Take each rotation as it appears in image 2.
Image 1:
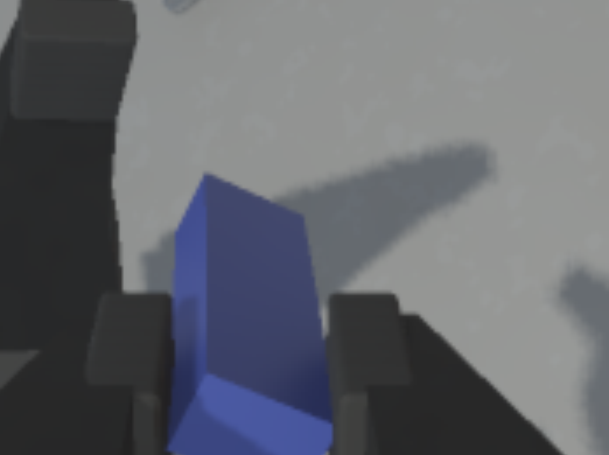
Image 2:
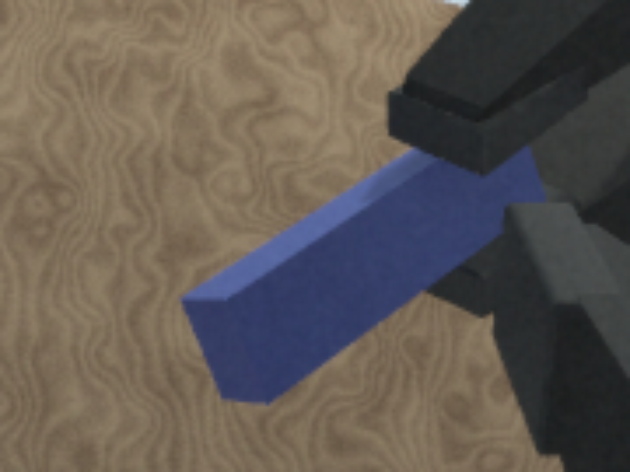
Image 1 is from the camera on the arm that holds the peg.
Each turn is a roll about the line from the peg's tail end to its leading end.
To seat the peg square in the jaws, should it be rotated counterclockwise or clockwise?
Clockwise
